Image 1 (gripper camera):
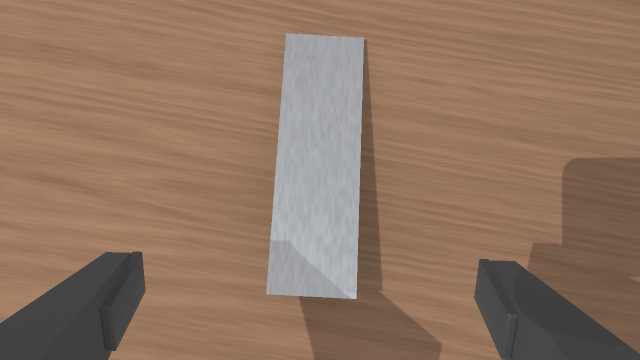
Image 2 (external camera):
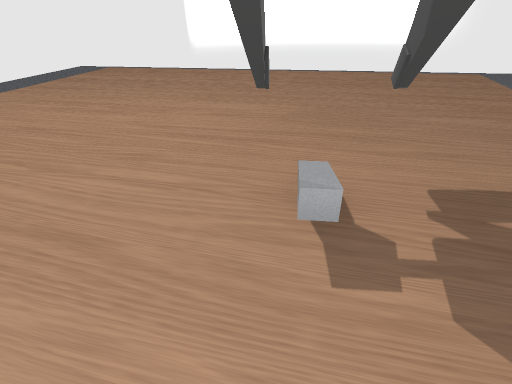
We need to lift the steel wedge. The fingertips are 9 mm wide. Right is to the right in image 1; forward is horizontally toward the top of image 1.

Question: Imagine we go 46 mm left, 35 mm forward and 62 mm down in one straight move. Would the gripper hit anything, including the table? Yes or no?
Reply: No
